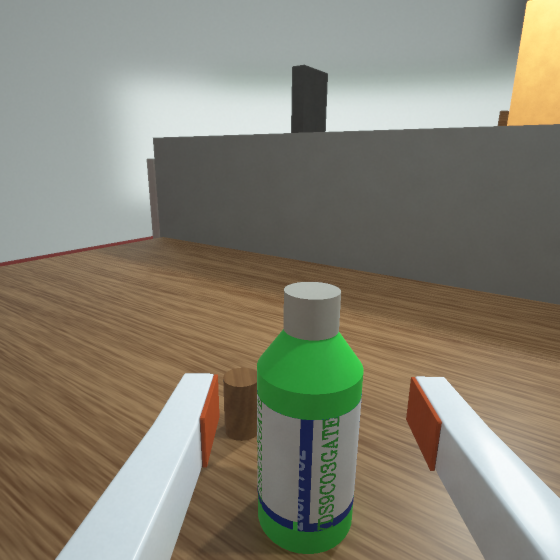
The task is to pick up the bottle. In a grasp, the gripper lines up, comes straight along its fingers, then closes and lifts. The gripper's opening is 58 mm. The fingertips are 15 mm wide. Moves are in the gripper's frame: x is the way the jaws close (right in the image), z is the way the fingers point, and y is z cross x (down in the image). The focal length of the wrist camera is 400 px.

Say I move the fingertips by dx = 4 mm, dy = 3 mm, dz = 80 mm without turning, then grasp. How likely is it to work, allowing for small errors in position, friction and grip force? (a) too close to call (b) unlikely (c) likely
c

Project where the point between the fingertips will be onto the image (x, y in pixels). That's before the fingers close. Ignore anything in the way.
(309, 310)
